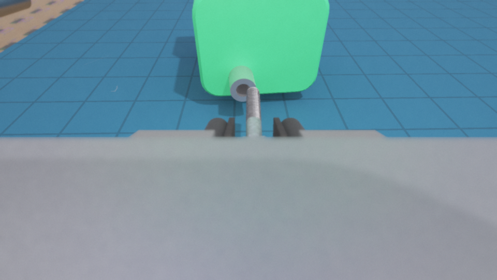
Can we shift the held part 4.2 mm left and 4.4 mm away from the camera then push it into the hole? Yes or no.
No. Swing the held part's back end 6° right and 3° away from the camera, pivoting on its leading end. Then make that move, and guide it straight in.
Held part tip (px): (252, 92)
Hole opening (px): (243, 90)
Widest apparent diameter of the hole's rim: 15 px
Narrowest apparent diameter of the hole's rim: 13 px
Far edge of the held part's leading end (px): (253, 98)
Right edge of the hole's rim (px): (250, 89)
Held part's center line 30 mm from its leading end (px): (254, 135)
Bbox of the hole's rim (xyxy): [236, 83, 250, 96]
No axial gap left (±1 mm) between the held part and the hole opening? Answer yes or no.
No
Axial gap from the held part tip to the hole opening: 10.5 mm
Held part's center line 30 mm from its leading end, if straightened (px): (262, 136)
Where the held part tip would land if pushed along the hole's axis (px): (250, 80)
